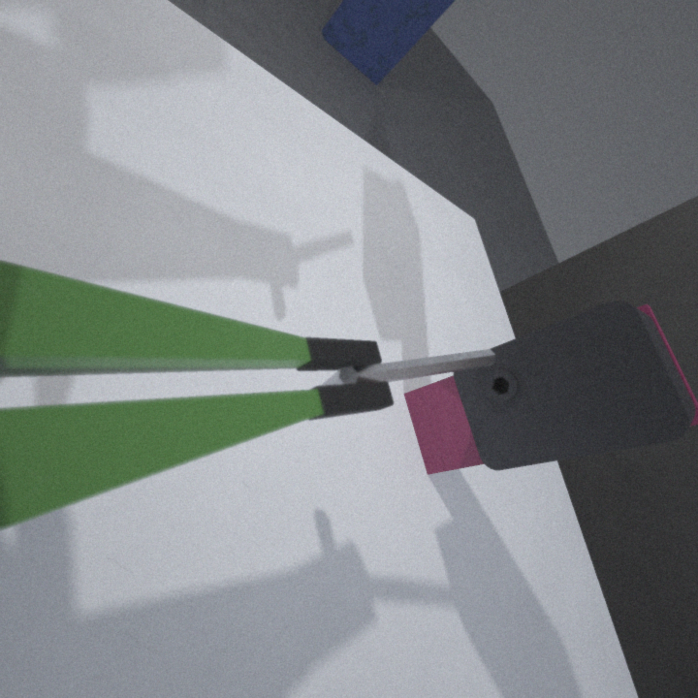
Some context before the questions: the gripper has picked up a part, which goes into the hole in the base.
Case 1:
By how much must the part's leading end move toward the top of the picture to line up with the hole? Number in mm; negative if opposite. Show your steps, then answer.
Tip at x=489, y=357, hole at x=500, y=385
Gap along the axis ≈ 9.4 mm
Pushed straight in, it lands at x=500, y=357
Its miss has a component of 28.2 px toward the top of the picture
Scale that way ≈ 2.51 px/mm
Offset = 28.2 / 2.51 = 11.2 mm
Answer: -11.2

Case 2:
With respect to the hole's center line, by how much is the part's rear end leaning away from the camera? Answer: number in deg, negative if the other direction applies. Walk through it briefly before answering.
Tip at x=489, y=357
50 mm back along its center line: x=375, y=374
If it were straight, that would be at x=415, y=356
The difference has a component of 48.3 px further from the camera
At about 2.6 px/mm, that's 48.3 / 2.6 = 18.6 mm
Its rear end leans asin(18.6 / 50) = 22° that way, so its tip points nearer to the camera
Answer: 22

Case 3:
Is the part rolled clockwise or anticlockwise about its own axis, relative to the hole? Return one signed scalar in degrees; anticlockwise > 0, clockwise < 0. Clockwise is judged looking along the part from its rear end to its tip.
0

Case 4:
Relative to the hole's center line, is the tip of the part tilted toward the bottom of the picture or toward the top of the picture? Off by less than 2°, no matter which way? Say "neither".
up

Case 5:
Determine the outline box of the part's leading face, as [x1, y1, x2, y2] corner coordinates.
[484, 350, 495, 364]

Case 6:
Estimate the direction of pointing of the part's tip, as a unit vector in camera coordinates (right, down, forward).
[0.90, -0.10, 0.42]
